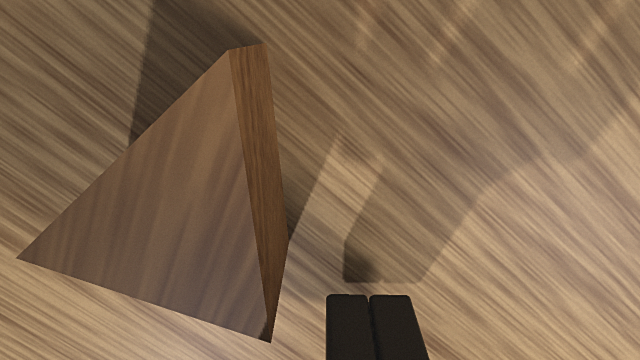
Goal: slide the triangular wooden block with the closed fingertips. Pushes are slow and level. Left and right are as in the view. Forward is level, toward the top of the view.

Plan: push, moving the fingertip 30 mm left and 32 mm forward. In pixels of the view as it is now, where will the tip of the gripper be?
(227, 188)

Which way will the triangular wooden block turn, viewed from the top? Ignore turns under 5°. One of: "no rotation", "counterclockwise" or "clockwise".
clockwise
